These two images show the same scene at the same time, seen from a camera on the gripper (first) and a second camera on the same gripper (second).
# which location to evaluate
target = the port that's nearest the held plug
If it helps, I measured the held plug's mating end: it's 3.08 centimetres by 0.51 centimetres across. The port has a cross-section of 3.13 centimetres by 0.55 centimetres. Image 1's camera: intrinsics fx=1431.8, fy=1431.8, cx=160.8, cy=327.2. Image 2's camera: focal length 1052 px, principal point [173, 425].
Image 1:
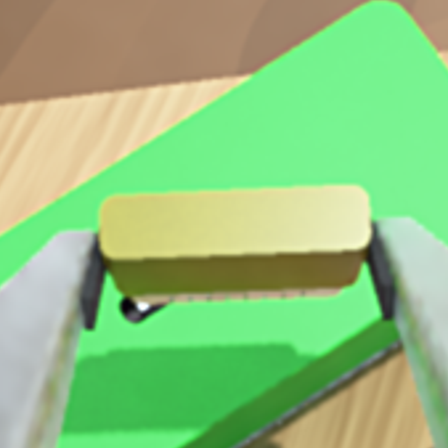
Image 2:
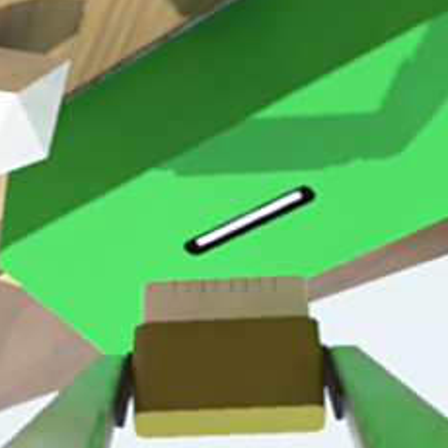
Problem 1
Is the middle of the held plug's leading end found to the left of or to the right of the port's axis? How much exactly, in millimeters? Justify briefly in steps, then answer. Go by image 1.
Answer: Leading end at [236, 284], port at [202, 264]
Gap along the axis ≈ 26.1 mm
Pushed straight in, it lands at [237, 324]
Its miss has a component of 35.0 px right
Scale that way ≈ 6.17 px/mm
Offset = 35.0 / 6.17 = 5.7 mm
So: Right, 5.7 mm

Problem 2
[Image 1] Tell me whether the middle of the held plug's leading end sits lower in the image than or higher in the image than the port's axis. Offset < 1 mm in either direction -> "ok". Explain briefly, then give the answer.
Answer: Leading end at [236, 284], port at [202, 264]
Gap along the axis ≈ 26.1 mm
Pushed straight in, it lands at [237, 324]
Its miss has a component of 60.3 px toward the bottom of the picture
Scale that way ≈ 5.98 px/mm
Offset = 60.3 / 5.98 = 10.1 mm
So: Lower

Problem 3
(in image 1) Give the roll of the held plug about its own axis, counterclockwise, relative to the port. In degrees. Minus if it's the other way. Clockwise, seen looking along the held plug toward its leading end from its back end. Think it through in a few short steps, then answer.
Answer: Across its leading end, its midline runs from [129, 288] to [343, 280]
Matched to the port, that would run from [146, 342] to [325, 227]
So it's rolled about 31° clockwise
So: -31
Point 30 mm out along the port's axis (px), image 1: [195, 209]
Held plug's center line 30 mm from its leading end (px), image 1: [234, 224]
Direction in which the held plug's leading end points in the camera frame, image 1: [0.06, 0.22, 0.97]
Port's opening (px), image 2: [247, 222]
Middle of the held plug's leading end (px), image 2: [224, 285]
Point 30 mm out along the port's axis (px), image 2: [254, 334]
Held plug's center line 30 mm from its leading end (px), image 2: [229, 418]
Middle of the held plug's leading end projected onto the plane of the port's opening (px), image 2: [220, 187]

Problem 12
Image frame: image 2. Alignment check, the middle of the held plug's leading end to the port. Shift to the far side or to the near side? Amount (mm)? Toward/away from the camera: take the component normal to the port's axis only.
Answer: Far side, 10.3 mm

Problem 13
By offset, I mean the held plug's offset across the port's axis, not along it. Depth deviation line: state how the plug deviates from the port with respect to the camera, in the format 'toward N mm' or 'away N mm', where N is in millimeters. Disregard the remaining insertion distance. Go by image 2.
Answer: toward 10.3 mm
